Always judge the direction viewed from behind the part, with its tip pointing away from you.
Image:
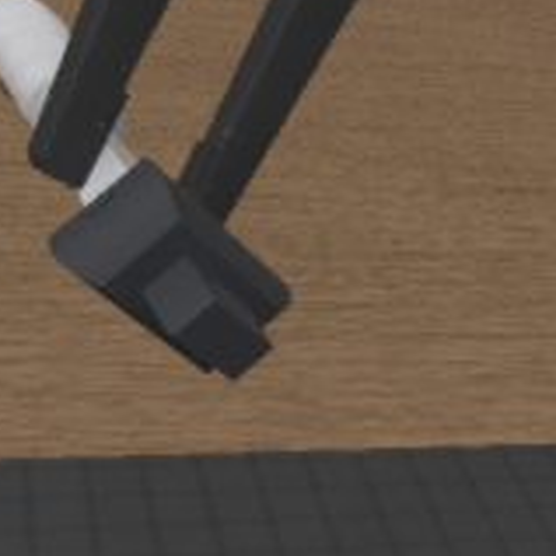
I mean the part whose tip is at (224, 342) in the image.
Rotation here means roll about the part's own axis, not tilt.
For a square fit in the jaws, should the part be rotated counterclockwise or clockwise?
clockwise
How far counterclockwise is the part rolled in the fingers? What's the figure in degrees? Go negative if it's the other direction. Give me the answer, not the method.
11
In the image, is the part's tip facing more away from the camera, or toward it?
toward
